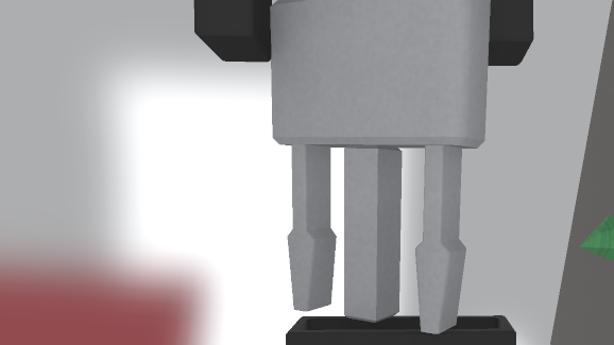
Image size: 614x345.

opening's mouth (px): [403, 323]
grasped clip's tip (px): [372, 316]
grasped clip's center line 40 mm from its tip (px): [374, 48]
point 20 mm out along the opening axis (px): [403, 191]
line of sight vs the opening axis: 76 degrees
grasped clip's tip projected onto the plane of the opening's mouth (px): [372, 319]
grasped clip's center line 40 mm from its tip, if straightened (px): [369, 49]
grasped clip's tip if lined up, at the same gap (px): [403, 320]
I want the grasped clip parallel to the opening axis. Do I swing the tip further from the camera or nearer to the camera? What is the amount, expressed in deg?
nearer, 1 degree
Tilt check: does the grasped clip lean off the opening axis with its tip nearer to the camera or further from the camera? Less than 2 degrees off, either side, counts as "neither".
neither
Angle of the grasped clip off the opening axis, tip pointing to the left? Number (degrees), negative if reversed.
+1
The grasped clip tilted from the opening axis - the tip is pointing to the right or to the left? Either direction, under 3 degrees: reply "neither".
neither
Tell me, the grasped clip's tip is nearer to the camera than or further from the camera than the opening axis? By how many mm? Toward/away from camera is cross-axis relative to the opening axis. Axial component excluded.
further, 3 mm
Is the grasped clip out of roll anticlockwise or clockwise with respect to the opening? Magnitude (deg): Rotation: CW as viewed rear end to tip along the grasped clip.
clockwise, 30 degrees
